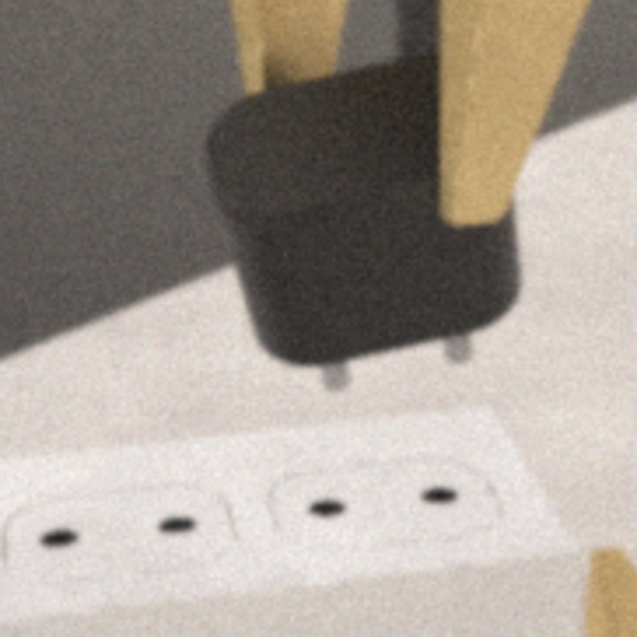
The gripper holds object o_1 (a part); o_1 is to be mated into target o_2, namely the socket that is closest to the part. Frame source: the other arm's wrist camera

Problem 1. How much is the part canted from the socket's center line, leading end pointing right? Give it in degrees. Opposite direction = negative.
6
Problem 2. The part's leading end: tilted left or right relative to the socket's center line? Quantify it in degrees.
right, 6°
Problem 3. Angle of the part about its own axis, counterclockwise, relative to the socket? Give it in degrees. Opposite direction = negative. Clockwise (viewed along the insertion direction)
-3
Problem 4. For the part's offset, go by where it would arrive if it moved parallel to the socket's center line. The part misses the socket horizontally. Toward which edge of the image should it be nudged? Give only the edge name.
left
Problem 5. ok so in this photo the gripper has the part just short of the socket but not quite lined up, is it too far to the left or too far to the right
too far to the right
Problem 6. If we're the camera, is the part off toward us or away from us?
toward us
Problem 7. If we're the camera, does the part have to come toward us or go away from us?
away from us
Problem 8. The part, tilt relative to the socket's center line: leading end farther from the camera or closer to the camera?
farther
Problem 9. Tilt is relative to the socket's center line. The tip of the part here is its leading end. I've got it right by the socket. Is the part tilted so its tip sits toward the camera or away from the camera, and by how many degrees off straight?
Tip away from the camera, 29°
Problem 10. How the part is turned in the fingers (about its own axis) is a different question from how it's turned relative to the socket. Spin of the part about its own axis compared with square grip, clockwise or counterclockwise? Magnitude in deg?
clockwise, 36°
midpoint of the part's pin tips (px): (398, 369)
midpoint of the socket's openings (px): (383, 501)
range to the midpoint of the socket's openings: 29.3 cm
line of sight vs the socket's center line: 63°
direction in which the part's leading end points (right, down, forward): [0.13, 0.55, 0.83]
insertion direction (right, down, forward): [0.03, 0.89, 0.46]
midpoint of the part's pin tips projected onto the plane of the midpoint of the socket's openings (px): (401, 536)
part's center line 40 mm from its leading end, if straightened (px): (392, 107)
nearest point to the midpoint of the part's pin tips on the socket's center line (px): (379, 339)
